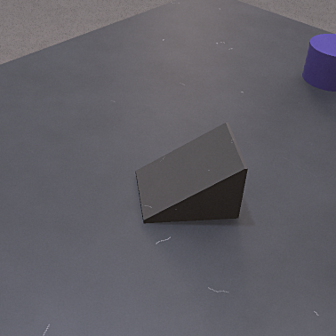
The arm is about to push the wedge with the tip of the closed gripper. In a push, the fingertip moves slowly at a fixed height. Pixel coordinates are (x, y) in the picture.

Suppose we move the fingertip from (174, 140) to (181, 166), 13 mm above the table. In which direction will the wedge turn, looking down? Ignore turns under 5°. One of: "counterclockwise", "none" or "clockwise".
counterclockwise
